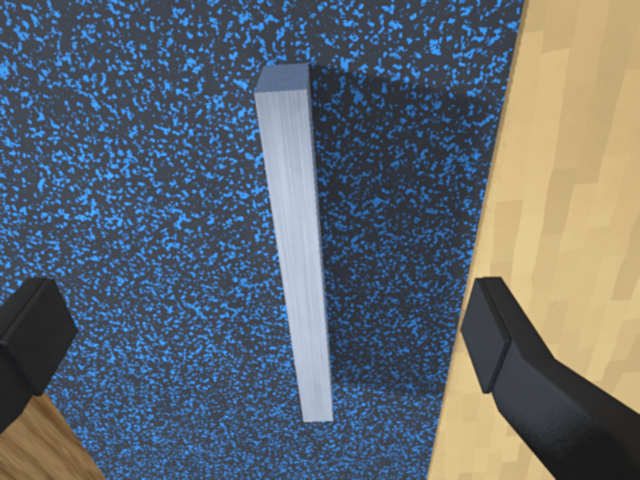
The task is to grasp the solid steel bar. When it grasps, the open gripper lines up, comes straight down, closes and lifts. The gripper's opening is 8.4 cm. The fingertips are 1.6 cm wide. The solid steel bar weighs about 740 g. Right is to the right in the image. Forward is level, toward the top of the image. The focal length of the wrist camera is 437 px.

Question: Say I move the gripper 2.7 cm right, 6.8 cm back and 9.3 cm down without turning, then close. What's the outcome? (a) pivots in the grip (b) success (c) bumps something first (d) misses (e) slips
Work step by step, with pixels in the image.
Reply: Open fingertips: (263, 268) and (440, 268)
Their height above the table: 1.0 cm
Way in: clear.
The fingers overlap it by 2.1 cm from their tips.
Width at the pads: 1.6 cm
Once gripped, the pads press on it head-on.
Weight: about 740 g
Center of mass: (305, 279), 0.2 cm horizontally from the middle of where it's gripped
The pads can hold that.
Answer: b

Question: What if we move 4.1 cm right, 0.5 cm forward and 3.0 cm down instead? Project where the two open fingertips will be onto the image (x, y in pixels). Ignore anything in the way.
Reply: (272, 208) and (594, 208)

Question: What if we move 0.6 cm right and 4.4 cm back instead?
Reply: (145, 421) and (456, 419)

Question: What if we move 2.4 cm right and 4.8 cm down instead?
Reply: (221, 191) and (502, 191)
